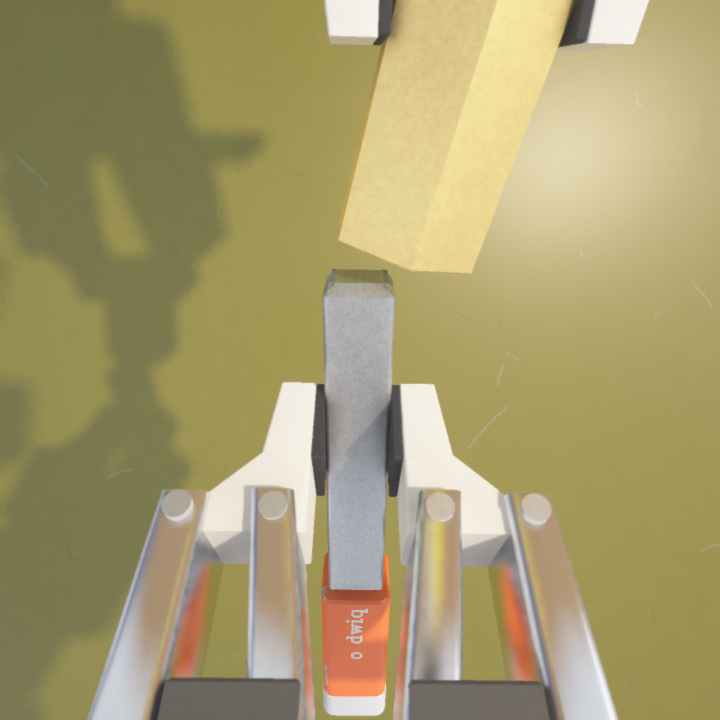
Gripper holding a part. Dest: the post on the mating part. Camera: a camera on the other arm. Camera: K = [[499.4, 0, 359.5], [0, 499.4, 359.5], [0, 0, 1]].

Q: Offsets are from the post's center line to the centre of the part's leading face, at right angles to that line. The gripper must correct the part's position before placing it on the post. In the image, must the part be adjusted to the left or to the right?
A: To the left

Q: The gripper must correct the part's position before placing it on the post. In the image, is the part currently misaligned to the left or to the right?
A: To the right

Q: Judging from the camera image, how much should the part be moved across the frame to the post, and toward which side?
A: 7.5 mm toward the left

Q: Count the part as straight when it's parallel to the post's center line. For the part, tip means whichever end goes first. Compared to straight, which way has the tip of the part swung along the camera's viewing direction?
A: Away from the camera

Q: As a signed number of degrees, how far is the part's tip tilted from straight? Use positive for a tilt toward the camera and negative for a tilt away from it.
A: -3°

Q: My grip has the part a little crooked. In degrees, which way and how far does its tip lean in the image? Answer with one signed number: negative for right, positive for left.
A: 14°

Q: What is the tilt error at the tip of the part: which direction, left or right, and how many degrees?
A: Left, 14°

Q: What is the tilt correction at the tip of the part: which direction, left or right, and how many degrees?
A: Right, 14°

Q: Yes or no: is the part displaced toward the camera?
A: No
